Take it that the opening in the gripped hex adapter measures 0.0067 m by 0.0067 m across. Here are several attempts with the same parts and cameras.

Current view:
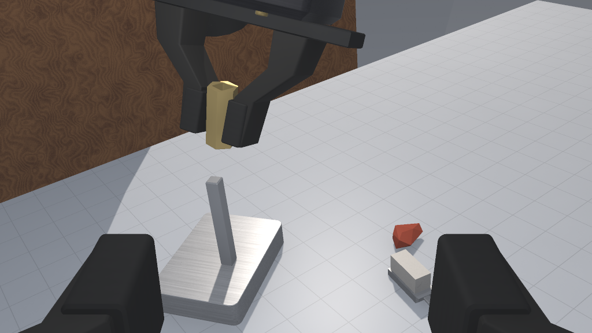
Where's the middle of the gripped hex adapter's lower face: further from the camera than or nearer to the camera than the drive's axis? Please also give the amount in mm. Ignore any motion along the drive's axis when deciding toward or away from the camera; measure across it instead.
2.0 mm nearer

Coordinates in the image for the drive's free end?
[213, 179]

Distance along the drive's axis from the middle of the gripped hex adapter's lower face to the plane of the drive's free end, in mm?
19.1 mm

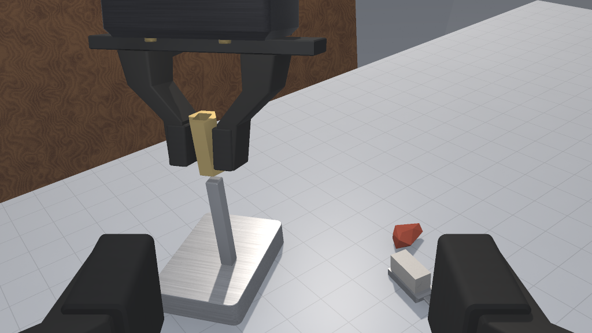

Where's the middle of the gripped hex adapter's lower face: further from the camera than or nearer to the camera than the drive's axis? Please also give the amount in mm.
0.0 mm

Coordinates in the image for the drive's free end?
[213, 179]

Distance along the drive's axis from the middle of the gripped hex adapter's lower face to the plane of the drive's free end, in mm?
5.2 mm

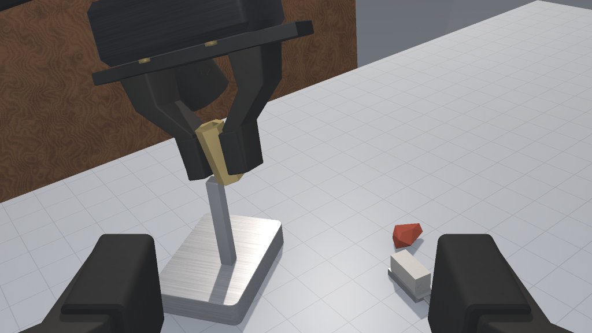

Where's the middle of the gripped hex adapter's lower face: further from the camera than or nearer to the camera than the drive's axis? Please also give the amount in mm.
5.2 mm nearer

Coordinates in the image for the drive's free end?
[213, 179]

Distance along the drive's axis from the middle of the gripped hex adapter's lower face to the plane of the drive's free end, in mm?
2.0 mm

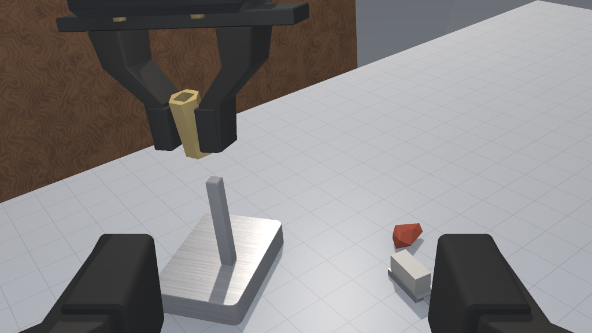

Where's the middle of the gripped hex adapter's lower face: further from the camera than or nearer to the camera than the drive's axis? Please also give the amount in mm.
6.8 mm nearer

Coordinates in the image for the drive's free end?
[213, 179]

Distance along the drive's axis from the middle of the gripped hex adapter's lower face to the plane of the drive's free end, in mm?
19.5 mm

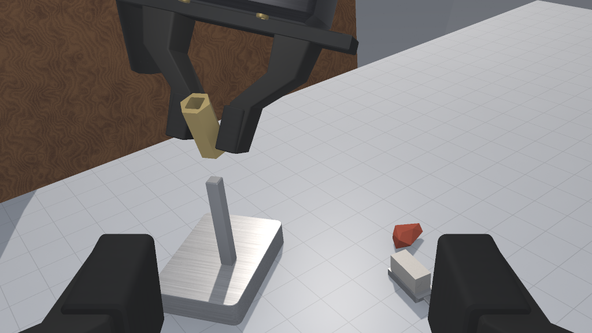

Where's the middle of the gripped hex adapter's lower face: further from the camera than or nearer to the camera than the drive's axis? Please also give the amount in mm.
7.7 mm nearer

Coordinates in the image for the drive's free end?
[213, 179]

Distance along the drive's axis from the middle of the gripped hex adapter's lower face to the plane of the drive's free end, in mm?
19.8 mm

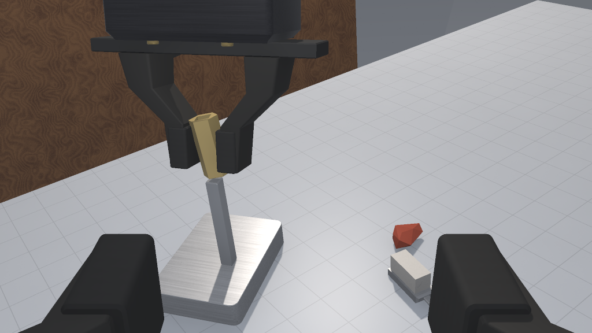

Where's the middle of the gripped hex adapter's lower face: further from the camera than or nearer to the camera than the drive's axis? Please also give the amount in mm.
2.2 mm nearer

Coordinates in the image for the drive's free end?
[213, 179]

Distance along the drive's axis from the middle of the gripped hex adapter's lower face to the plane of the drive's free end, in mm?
4.1 mm

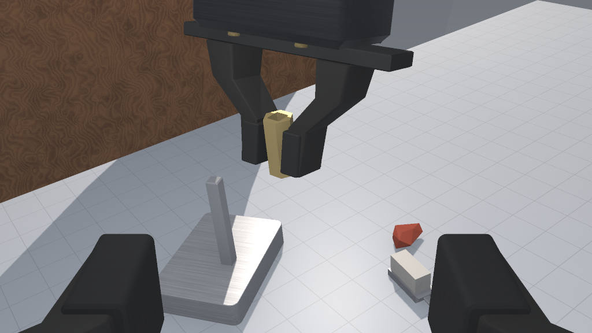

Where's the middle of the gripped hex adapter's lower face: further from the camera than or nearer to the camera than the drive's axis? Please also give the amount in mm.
11.3 mm nearer

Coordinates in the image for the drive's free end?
[213, 179]

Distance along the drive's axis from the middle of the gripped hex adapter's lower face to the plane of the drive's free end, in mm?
5.5 mm

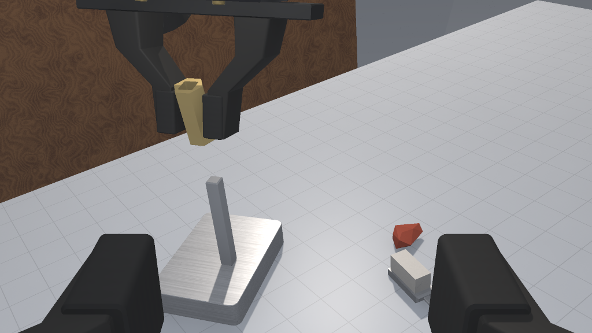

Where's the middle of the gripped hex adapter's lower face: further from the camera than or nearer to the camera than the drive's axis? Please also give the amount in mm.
0.6 mm further

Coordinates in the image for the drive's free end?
[213, 179]

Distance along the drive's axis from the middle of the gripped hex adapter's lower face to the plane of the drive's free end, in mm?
21.9 mm
